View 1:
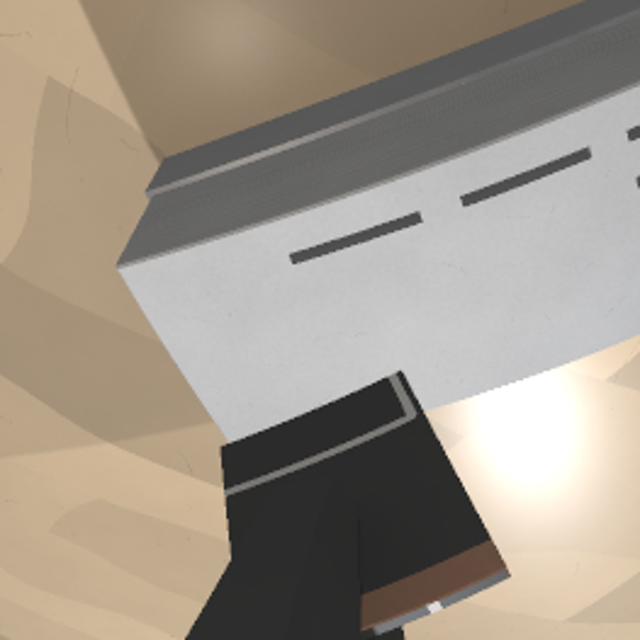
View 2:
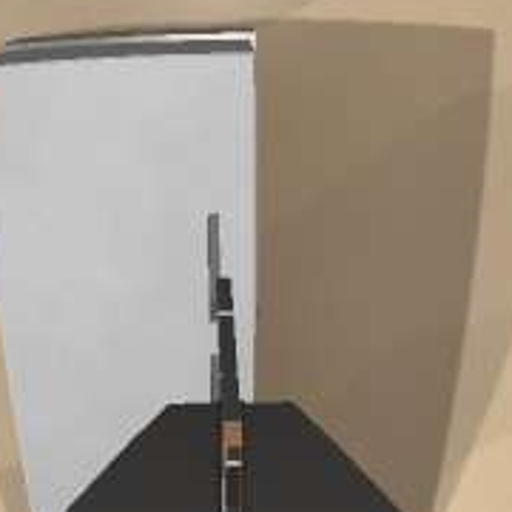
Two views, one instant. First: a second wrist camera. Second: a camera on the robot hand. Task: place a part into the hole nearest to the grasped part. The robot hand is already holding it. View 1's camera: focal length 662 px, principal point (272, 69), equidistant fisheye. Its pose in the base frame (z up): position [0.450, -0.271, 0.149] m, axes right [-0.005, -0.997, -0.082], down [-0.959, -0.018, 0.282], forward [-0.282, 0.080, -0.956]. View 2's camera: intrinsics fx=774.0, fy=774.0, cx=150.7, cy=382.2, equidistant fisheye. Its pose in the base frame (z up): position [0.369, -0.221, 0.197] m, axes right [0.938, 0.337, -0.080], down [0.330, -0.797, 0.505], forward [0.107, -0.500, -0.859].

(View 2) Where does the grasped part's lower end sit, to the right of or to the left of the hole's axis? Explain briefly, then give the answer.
Leading end at (224, 339), hole at (214, 270)
Gap along the axis ≈ 42.4 mm
Pushed straight in, it lands at (223, 244)
Its miss has a component of 9.5 px right
Scale that way ≈ 4.9 px/mm
Offset = 9.5 / 4.9 = 1.9 mm
=> Right

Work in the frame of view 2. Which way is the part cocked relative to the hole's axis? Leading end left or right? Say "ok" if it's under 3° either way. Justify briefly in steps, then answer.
Leading end at (224, 339)
30 mm back along its center line: (232, 495)
If it were straight, that would be at (225, 454)
The difference has a component of 8.4 px right
At about 8.12 px/mm, that's 8.4 / 8.12 = 1.0 mm
Its tail end leans asin(1.0 / 30) = 2° that way, so its leading end points left
=> ok

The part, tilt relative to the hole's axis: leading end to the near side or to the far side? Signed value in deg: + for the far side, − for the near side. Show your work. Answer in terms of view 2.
Leading end at (224, 339)
30 mm back along its center line: (232, 495)
If it were straight, that would be at (225, 454)
The difference has a component of 45.4 px to the far side
At about 6.46 px/mm, that's 45.4 / 6.46 = 7.0 mm
Its tail end leans asin(7.0 / 30) = 13° that way, so its leading end points to the near side
=> -13

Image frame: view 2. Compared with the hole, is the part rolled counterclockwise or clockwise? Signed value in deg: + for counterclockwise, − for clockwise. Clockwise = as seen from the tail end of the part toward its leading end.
+1

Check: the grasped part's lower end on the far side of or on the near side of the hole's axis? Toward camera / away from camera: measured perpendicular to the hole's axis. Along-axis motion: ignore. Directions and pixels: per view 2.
Near side

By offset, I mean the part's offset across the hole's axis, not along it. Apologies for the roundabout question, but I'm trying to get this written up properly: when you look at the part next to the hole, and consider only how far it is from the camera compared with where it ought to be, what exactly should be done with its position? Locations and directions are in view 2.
Move it farther from the camera

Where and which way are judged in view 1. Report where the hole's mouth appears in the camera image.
(355, 239)

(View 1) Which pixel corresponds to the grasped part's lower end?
(313, 415)

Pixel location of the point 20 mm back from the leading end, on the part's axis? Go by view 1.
(348, 535)

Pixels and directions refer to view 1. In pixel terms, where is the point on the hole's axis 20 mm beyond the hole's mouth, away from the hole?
(358, 307)

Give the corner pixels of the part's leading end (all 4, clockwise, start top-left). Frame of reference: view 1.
(219, 445), (401, 368), (406, 380), (227, 456)

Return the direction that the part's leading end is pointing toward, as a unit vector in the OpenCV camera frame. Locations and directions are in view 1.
[-0.12, -0.16, 0.98]

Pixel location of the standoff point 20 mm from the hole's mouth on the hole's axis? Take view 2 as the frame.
(213, 311)

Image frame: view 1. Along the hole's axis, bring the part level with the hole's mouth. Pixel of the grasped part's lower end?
(320, 239)
